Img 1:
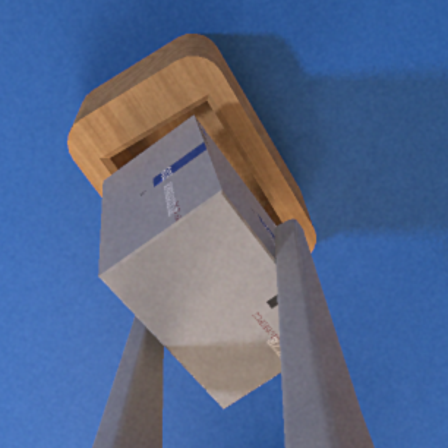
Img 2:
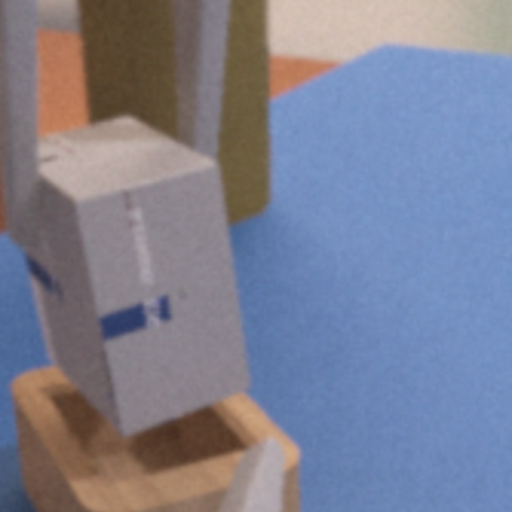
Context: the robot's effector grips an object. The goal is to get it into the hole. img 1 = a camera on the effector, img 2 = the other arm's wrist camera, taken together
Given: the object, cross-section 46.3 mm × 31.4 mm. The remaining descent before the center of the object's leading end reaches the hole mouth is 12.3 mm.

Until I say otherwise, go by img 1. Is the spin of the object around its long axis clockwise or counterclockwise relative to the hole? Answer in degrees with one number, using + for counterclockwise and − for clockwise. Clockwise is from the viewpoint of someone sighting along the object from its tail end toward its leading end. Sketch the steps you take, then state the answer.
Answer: Across its leading end, its midline runs from [154, 237] to [238, 178]
Matched to the hole, that would run from [152, 235] to [240, 181]
So it's rolled about 4° counterclockwise
=> 4
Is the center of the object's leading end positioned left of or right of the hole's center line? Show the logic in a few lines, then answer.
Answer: Leading end at [196, 208], hole at [200, 196]
Gap along the axis ≈ 12.3 mm
Pushed straight in, it lands at [195, 190]
Its miss has a component of 4.6 px left
Scale that way ≈ 3.25 px/mm
Offset = 4.6 / 3.25 = 1.4 mm
=> Left
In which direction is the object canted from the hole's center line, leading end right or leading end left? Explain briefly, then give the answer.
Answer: Leading end at [196, 208]
50 mm back along its center line: [219, 296]
If it were straight, that would be at [198, 306]
The difference has a component of 20.9 px right
At about 4.42 px/mm, that's 20.9 / 4.42 = 4.7 mm
Its tail end leans asin(4.7 / 50) = 5° that way, so its leading end points left
=> Left
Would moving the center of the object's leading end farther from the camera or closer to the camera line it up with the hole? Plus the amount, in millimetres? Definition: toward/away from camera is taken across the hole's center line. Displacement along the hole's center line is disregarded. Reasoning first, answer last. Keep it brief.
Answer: Img 1: leading end at [196, 208], hole at [200, 196]
Img 2: leading end at [147, 375], hole at [145, 415]
Let g be the gap along the axis, d the offset away from img 1's camera, and s the offset to the right in img 1
s ≈ -1.4 mm
In img 1 it looks 3.3 mm out along the axis: 0.43 g + 0.9 d + 0.01 s = 3.3
In img 2 it looks 9.6 mm out along the axis: 0.88 g + 0.47 d + 0.1 s = 9.6
Solving: g = 12.2 mm, d = -2.2 mm
=> Farther, 2.2 mm
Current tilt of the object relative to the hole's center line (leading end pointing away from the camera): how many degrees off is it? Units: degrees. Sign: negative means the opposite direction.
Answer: 3
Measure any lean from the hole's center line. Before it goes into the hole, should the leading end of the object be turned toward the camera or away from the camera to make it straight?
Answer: toward
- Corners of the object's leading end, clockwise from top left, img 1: [105, 180], [193, 117], [280, 234], [198, 289]
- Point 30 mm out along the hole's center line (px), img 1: [202, 244]
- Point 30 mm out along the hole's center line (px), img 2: [138, 304]
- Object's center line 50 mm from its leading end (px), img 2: [109, 179]
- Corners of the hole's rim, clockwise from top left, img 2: [47, 389], [176, 362], [251, 443], [109, 480]
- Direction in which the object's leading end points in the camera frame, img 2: [0.05, 0.89, 0.46]
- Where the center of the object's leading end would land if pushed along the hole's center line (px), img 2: [150, 420]
